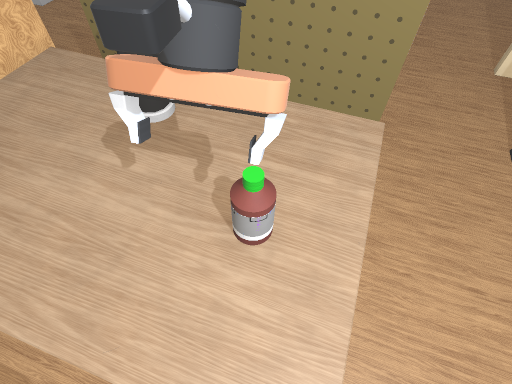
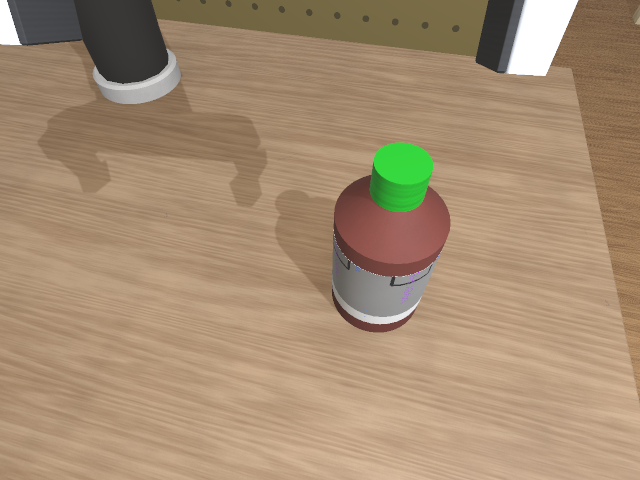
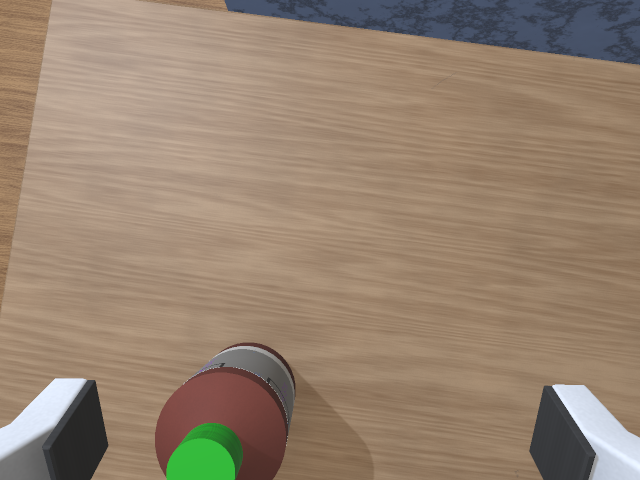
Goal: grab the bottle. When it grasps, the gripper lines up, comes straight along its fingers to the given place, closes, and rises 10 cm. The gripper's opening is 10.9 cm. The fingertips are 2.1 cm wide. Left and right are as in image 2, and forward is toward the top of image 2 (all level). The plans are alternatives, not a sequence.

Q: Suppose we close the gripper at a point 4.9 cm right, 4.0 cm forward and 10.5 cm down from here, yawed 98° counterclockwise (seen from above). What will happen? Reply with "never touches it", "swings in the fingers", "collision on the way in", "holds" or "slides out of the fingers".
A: holds

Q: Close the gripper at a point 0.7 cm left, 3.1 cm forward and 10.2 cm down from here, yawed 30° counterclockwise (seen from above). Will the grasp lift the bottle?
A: No

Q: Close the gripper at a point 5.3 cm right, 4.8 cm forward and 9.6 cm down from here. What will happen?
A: It's held firmly, and lifts cleanly.

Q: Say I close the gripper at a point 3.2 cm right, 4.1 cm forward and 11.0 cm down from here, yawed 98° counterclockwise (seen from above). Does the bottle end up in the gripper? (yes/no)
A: no

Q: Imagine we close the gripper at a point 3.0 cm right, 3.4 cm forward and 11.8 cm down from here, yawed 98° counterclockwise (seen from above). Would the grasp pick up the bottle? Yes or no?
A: No

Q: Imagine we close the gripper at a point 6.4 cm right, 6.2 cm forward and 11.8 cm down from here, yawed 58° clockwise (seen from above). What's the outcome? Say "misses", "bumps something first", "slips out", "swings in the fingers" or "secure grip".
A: slips out
